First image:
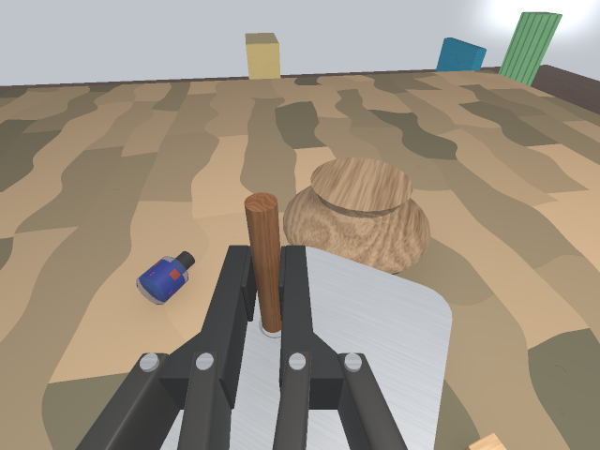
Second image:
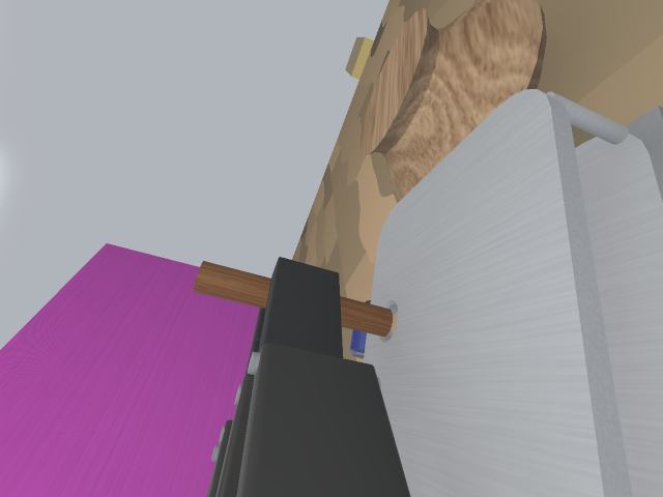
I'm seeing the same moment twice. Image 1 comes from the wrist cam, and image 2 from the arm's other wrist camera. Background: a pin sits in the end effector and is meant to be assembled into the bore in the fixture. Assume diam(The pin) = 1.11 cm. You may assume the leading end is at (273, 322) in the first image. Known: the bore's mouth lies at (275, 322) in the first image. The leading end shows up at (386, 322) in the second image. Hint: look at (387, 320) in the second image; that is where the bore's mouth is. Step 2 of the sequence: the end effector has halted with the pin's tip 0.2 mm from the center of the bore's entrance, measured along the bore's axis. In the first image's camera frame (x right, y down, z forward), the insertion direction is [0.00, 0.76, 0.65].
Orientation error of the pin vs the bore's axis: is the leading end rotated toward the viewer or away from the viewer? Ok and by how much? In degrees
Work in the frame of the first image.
0 degrees

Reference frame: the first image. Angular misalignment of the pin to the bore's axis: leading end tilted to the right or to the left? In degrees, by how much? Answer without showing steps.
0 degrees
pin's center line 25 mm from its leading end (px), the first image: (270, 290)
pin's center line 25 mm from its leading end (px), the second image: (326, 307)
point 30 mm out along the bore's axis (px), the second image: (315, 302)
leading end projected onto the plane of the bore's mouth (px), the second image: (386, 322)
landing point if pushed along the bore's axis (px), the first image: (273, 322)
